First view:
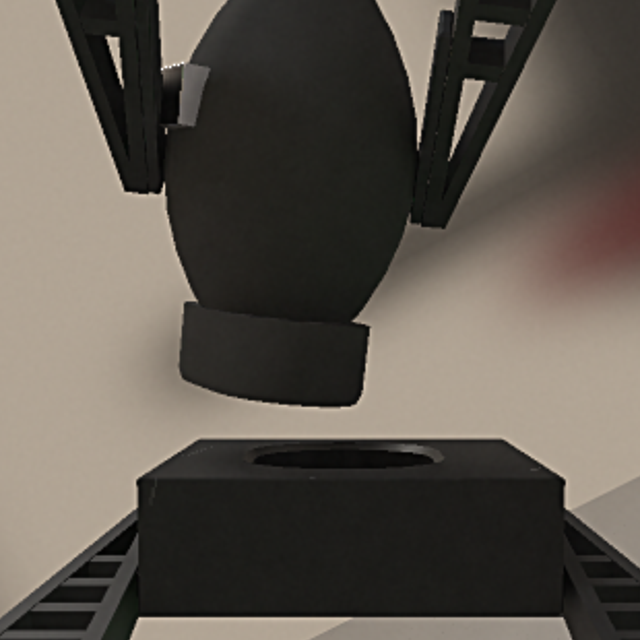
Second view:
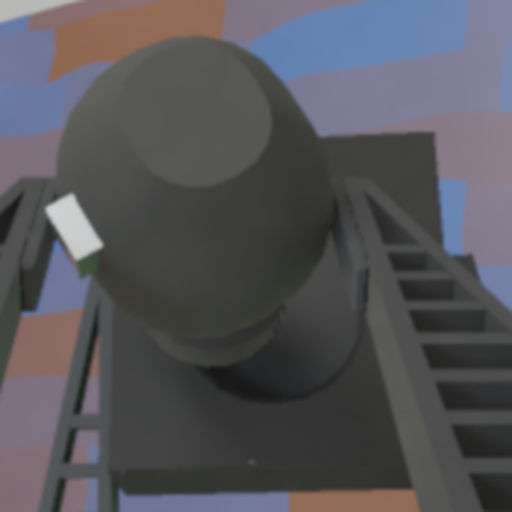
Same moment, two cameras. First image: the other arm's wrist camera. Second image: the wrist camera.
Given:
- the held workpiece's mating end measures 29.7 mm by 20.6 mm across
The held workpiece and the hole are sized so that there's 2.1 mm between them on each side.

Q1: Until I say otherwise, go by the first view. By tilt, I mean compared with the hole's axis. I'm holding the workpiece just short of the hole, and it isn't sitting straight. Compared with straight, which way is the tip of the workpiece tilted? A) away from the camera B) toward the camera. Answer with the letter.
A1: A
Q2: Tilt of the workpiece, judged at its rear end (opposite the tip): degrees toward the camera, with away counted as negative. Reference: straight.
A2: 4°
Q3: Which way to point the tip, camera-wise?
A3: Toward the camera.
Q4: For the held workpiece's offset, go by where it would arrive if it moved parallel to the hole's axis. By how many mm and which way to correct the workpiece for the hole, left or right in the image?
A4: 10.3 mm right
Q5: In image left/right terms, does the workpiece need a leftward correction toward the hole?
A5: No
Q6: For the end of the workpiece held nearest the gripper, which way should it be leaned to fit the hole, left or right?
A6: left
